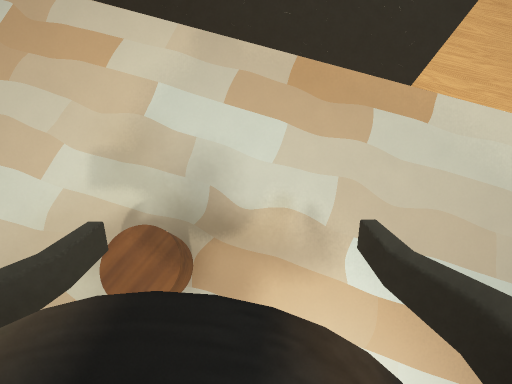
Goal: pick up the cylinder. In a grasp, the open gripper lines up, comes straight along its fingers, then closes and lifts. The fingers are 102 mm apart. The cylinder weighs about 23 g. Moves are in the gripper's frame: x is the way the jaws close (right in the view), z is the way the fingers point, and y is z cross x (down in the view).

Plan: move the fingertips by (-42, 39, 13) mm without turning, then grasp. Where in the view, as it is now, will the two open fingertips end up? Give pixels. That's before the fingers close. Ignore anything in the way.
(47, 297) and (255, 295)

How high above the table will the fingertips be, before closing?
29 mm

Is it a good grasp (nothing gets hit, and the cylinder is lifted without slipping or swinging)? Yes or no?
No
